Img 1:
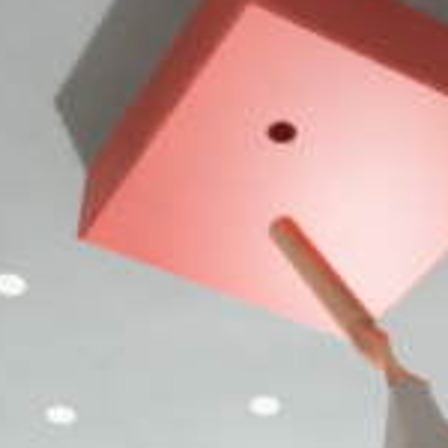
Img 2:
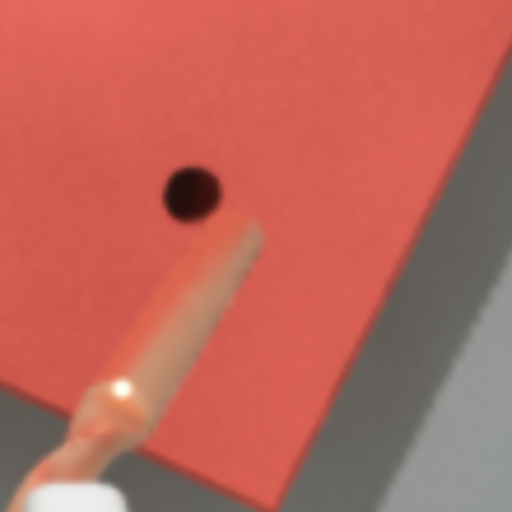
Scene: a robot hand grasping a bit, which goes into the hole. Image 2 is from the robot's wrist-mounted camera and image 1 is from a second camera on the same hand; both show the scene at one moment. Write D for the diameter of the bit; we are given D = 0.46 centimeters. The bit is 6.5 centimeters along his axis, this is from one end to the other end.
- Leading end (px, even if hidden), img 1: [280, 227]
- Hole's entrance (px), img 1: [282, 132]
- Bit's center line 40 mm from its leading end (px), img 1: [397, 374]
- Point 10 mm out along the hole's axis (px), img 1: [281, 175]
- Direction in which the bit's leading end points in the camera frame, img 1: [-0.37, -0.49, 0.79]
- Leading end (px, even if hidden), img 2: [234, 237]
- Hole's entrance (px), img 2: [193, 196]
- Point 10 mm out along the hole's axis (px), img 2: [208, 204]
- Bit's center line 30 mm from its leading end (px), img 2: [110, 426]
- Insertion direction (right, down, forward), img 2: [0.00, -0.14, 0.99]
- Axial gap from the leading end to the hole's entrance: 22.8 mm
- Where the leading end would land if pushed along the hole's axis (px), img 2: [195, 215]
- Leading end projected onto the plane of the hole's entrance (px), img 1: [281, 125]
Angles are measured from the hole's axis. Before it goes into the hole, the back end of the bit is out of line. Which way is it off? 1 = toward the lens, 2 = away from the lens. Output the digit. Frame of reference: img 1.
1
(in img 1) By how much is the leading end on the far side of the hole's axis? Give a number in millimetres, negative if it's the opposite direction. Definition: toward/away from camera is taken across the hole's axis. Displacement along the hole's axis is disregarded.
-1.5
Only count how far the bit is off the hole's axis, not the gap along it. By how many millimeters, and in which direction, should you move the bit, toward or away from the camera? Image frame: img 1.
1.5 mm away from the camera
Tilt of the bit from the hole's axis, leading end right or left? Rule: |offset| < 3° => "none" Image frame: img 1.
Left
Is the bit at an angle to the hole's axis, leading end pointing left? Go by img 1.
Yes
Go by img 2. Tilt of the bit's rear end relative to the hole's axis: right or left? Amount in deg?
Left, 21°
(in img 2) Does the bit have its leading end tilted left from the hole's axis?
No
